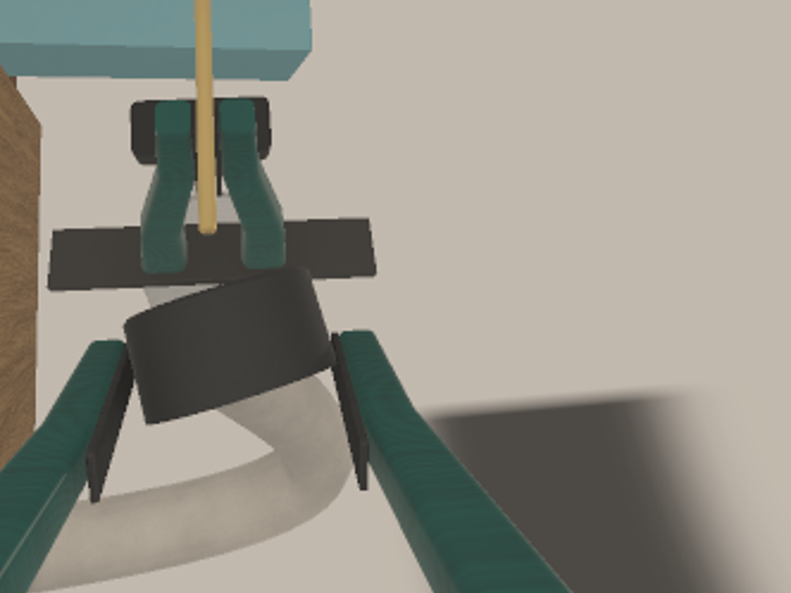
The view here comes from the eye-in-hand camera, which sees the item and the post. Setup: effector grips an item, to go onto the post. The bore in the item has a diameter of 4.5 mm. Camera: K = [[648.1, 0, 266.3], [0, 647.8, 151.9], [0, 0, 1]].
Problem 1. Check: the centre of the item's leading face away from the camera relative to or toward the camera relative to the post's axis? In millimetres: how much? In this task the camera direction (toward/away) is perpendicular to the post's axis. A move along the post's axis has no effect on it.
Unclear from this view: somewhere between 1.0 mm toward and 9.0 mm away. A closer look or another angle would help.
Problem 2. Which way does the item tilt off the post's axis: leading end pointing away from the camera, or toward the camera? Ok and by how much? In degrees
3 degrees toward
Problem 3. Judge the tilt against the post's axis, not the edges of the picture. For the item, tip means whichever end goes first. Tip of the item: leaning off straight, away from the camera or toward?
Toward
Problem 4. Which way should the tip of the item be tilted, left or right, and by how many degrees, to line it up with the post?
Right, 14 degrees
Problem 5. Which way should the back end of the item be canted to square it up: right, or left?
It should be canted left.
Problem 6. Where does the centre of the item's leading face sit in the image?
(216, 295)
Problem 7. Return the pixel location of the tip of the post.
(207, 233)
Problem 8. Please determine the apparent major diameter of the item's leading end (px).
193
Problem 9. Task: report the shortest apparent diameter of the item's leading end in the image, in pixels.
16
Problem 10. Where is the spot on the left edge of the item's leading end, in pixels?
(123, 322)
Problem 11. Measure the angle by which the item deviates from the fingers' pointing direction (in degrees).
62
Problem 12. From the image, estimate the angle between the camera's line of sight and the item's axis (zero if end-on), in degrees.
85
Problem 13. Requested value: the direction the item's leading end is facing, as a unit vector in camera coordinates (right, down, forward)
[-0.29, -0.92, 0.26]
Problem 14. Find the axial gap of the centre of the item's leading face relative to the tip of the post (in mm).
13.3
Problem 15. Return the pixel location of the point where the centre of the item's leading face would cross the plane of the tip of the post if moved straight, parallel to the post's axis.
(215, 235)
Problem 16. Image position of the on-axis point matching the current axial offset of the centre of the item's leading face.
(209, 294)
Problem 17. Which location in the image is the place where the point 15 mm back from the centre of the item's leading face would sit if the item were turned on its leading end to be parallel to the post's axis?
(218, 367)
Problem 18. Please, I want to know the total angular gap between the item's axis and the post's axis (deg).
14
